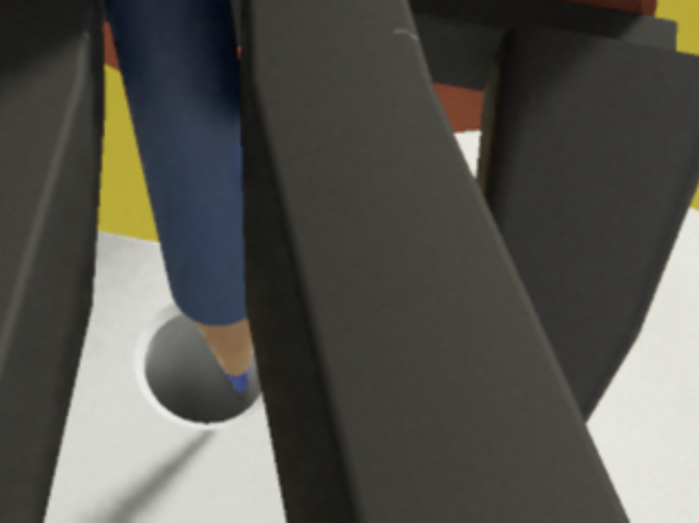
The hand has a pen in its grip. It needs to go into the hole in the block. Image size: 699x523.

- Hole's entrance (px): (205,361)
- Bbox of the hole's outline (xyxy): [144, 305, 267, 419]
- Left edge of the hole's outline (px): (144,350)
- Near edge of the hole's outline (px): (196,418)
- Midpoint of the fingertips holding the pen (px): (172,4)
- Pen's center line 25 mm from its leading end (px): (216,257)
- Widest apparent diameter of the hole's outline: 124 px
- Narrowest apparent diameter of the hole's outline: 113 px
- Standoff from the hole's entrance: 2.8 mm
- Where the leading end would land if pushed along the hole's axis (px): (238,401)
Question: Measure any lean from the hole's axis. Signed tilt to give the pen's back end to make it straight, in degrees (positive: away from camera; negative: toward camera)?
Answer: +4°
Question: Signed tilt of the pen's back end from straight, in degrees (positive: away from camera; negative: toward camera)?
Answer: -4°
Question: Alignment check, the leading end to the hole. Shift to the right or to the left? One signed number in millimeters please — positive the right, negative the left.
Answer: -3.7
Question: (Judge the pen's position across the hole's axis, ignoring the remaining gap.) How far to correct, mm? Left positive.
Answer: 3.7 mm
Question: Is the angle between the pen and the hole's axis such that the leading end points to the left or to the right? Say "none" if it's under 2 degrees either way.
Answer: Right
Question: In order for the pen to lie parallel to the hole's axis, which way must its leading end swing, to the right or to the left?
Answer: Left
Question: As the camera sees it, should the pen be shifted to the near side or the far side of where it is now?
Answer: the far side
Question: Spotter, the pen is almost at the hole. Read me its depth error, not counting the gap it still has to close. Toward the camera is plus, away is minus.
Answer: +3.5 mm
